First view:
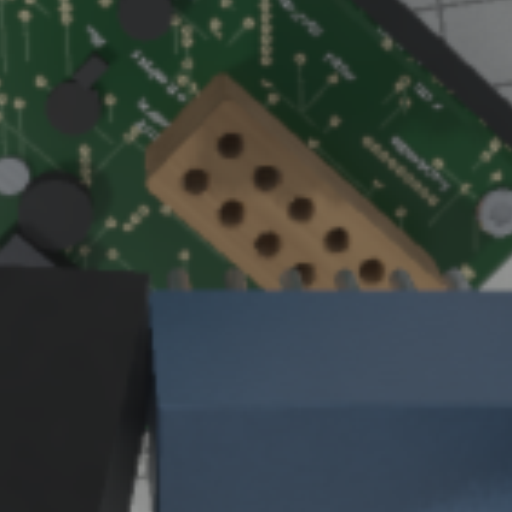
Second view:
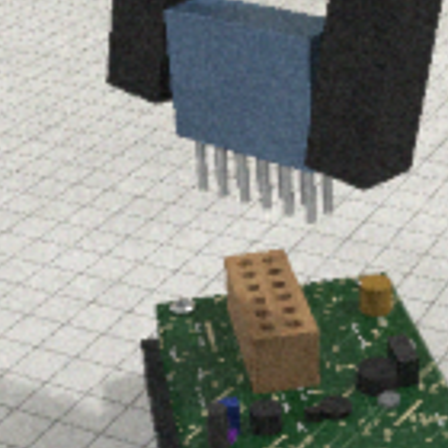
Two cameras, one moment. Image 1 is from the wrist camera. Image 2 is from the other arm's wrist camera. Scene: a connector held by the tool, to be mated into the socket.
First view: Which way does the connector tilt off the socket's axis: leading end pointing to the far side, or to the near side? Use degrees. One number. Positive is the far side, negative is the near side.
0
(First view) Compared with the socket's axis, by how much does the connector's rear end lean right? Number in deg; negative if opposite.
0
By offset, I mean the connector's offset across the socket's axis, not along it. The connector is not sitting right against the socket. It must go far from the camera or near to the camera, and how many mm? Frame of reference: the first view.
Far from the camera, by 1 mm.
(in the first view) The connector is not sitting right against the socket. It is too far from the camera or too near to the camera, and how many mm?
Too near to the camera, by 1 mm.
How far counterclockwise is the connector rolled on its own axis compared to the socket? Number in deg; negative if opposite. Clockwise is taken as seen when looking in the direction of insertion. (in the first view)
41
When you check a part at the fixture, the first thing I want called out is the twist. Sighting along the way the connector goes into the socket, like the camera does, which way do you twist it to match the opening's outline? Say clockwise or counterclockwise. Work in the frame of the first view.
clockwise
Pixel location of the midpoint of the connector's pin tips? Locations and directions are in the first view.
(315, 304)
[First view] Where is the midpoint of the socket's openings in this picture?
(303, 243)
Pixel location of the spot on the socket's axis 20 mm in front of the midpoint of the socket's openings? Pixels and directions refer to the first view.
(325, 311)
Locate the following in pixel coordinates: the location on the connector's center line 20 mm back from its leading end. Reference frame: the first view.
(345, 391)
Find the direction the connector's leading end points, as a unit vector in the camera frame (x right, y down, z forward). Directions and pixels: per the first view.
[-0.13, -0.24, 0.96]
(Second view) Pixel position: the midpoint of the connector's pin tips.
(264, 199)
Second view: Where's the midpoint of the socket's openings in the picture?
(268, 291)
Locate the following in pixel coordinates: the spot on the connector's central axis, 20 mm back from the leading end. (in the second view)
(258, 97)
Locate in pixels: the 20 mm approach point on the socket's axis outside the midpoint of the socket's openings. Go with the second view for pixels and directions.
(263, 198)
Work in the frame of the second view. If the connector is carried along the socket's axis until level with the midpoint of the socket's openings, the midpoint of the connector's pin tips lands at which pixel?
(269, 294)
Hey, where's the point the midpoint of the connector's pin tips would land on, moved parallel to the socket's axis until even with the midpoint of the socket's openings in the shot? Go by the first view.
(293, 235)
